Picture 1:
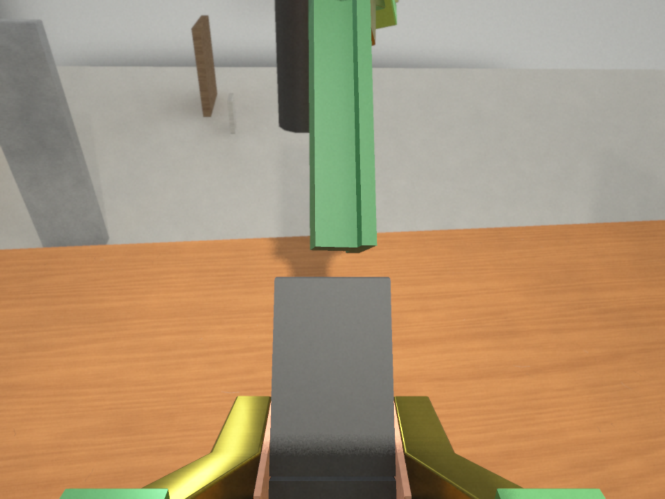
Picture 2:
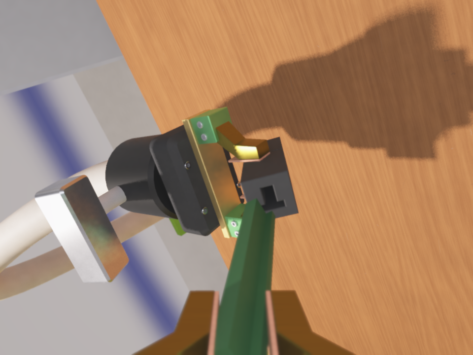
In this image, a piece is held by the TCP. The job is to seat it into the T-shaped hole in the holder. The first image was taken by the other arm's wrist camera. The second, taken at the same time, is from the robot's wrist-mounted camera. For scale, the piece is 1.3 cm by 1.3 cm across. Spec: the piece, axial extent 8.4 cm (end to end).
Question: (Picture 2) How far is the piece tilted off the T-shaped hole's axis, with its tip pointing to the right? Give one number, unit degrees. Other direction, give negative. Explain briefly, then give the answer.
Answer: Tip at (257, 211)
50 mm back along its center line: (246, 278)
If it were straight, that would be at (256, 278)
The difference has a component of 10.3 px to the left
At about 2.85 px/mm, that's 10.3 / 2.85 = 3.6 mm
Its tail end leans asin(3.6 / 50) = 4° that way, so its tip points to the right
Answer: 4
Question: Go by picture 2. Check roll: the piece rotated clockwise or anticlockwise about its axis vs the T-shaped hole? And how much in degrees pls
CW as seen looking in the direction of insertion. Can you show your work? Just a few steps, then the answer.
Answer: Across its tip, its midline runs from (246, 216) to (269, 205)
Matched to the T-shaped hole, that would run from (245, 213) to (270, 208)
So it's rolled about 14° anticlockwise
Answer: Anticlockwise, 14 deg
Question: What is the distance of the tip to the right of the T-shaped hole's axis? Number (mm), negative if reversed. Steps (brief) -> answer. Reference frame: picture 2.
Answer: Tip at (257, 211), T-shaped hole at (269, 198)
Gap along the axis ≈ 7.1 mm
Pushed straight in, it lands at (257, 204)
Its miss has a component of 12.2 px to the left
Scale that way ≈ 1.94 px/mm
Offset = 12.2 / 1.94 = 6.3 mm
Answer: -6.3
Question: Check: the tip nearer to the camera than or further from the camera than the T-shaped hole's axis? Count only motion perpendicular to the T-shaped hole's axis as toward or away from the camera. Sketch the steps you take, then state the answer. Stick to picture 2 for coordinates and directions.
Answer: Picture 2: tip at (257, 211), T-shaped hole at (269, 198)
Picture 1: tip at (340, 249), T-shaped hole at (332, 284)
Let g be the gap along the axis, d the offset away from picture 2's camera, and s the offset to the right in picture 2
s ≈ -6.3 mm
In picture 2 it looks 5.9 mm out along the axis: 0.43 g + 0.9 d + 0.04 s = 5.9
In picture 1 it looks 8.0 mm out along the axis: 0.99 g + 0.03 d - 0.13 s = 8.0
Solving: g = 7.1 mm, d = 3.4 mm
Answer: Further
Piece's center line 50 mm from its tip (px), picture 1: (337, 46)
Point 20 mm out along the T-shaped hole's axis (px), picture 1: (332, 204)
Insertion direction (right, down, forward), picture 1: [0.00, 0.98, -0.21]
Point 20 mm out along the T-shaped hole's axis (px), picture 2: (271, 217)
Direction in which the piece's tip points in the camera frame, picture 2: [0.14, -0.37, 0.92]
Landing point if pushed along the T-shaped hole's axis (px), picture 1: (340, 280)
